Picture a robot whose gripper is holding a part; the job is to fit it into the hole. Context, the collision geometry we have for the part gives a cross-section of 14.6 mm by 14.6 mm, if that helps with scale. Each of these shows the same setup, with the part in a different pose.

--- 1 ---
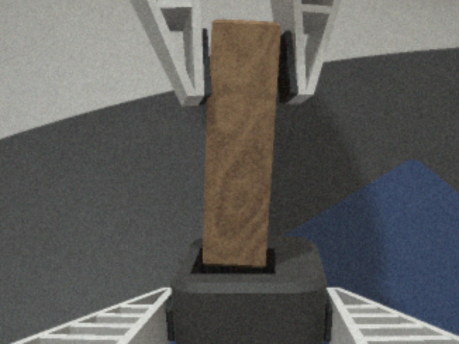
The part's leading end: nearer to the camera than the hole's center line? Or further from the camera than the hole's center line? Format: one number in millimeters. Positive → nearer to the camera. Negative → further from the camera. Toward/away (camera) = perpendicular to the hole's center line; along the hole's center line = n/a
-0.2

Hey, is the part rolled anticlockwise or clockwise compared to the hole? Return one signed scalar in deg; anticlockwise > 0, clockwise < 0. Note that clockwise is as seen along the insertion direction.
1.8

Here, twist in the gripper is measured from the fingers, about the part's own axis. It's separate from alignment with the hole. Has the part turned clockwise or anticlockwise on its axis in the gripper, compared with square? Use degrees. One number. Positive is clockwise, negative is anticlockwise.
16.3

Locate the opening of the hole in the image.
(235, 260)

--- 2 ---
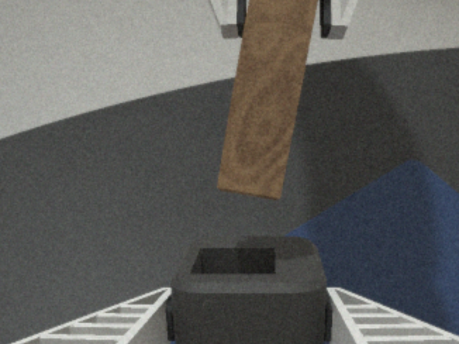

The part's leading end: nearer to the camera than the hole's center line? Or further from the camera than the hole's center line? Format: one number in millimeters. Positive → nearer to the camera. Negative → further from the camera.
-2.9

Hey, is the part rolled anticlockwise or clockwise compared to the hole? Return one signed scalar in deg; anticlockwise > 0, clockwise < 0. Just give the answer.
0.0

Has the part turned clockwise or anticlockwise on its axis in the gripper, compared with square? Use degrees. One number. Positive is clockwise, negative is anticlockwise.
0.1

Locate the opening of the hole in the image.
(235, 260)

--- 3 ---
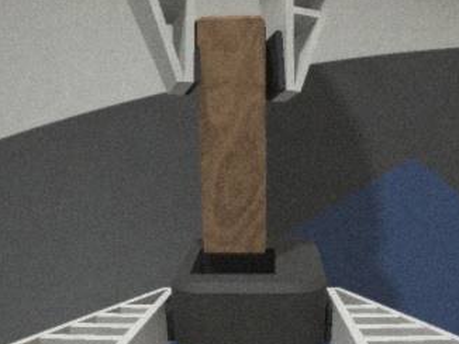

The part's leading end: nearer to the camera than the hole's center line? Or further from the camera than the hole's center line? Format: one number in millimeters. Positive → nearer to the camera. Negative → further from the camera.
-4.9

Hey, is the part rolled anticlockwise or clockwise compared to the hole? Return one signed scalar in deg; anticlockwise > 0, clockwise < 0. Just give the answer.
-1.2

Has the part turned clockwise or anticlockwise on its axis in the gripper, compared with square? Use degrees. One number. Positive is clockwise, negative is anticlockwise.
24.6

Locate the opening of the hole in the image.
(235, 260)

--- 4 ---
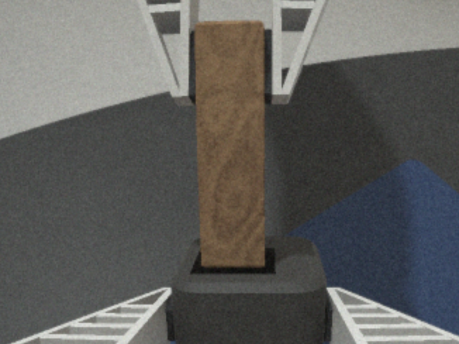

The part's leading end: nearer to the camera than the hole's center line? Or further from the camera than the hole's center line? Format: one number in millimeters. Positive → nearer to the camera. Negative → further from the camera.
0.0

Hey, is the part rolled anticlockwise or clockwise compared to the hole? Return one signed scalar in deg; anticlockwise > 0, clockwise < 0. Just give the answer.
0.0

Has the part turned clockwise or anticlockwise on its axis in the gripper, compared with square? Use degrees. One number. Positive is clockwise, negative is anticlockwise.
0.0

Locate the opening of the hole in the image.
(235, 260)

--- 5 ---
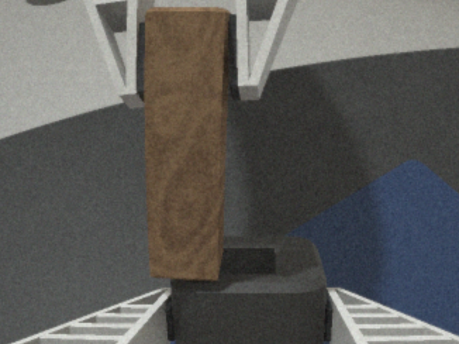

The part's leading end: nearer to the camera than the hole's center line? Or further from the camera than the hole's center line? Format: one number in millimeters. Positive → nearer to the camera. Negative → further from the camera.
9.1

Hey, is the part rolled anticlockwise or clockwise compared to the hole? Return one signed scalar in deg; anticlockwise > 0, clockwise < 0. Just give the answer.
0.0

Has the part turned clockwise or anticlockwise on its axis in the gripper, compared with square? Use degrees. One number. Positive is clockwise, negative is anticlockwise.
0.5

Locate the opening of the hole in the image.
(235, 260)

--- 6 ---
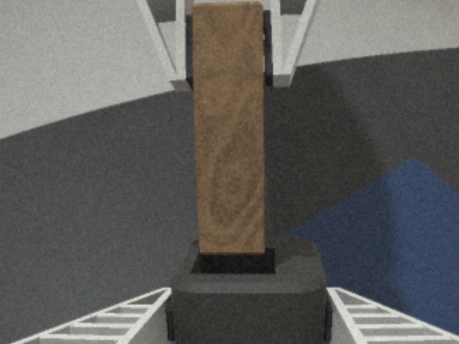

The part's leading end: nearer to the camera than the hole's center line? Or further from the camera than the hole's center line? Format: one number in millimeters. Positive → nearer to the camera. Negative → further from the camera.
2.0

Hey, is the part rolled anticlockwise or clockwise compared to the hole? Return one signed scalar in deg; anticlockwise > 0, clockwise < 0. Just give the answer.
0.0

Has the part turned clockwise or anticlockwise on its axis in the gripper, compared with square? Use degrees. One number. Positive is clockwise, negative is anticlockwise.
0.0

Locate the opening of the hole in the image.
(235, 260)

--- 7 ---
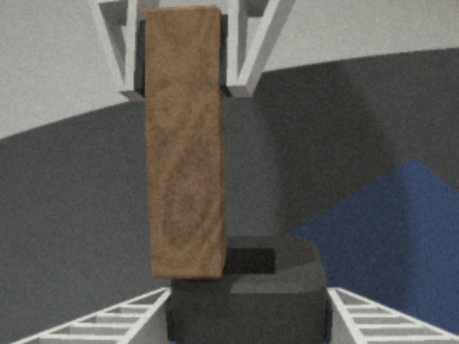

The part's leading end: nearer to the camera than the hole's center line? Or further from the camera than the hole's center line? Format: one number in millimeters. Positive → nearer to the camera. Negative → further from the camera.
11.3

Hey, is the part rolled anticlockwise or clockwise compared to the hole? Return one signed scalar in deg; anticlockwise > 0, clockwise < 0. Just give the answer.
0.6

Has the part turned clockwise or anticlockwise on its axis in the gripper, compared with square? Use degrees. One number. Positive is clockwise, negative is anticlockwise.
-6.1

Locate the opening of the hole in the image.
(235, 260)

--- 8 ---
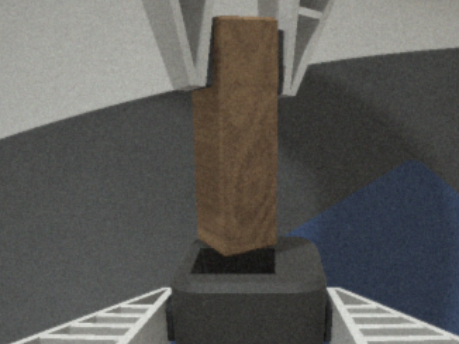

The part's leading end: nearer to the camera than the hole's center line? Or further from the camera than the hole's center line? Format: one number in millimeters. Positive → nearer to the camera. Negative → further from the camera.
-6.2

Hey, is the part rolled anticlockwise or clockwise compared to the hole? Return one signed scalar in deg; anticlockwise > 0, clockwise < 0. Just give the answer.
33.8

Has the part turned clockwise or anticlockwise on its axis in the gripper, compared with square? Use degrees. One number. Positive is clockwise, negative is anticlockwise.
0.1

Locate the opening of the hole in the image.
(235, 260)
